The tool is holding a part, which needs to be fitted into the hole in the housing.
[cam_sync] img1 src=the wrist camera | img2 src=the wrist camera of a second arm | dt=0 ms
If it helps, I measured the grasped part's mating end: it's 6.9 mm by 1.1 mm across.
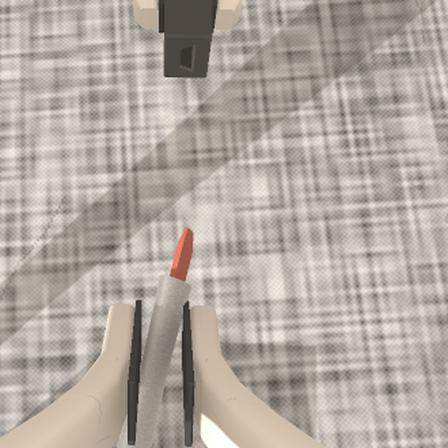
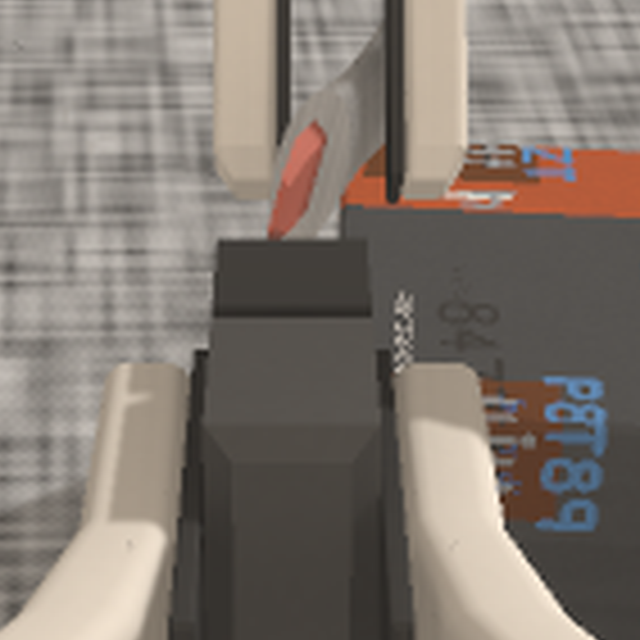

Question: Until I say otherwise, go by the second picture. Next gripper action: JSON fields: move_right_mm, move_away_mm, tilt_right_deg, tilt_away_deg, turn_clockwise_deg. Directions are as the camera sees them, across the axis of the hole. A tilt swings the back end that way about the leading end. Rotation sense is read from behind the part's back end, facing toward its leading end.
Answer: {"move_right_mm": 0.8, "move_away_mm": -1.2, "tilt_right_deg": -13, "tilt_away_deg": -3, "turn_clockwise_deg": 15}
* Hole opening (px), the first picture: [186, 59]
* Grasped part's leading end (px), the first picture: [189, 229]
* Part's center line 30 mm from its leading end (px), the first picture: [143, 412]
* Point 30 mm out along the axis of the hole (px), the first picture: [184, 237]
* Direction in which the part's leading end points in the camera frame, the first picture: [0.24, -0.97, 0.08]
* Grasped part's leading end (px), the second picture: [278, 206]
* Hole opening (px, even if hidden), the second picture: [291, 371]
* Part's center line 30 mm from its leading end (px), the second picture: [374, 95]
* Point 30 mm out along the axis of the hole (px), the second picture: [291, 180]
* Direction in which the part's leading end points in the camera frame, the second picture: [-0.23, 0.33, -0.92]
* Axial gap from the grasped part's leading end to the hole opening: 28 mm
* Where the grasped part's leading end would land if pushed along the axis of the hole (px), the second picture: [275, 392]
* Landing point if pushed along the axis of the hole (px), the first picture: [191, 62]
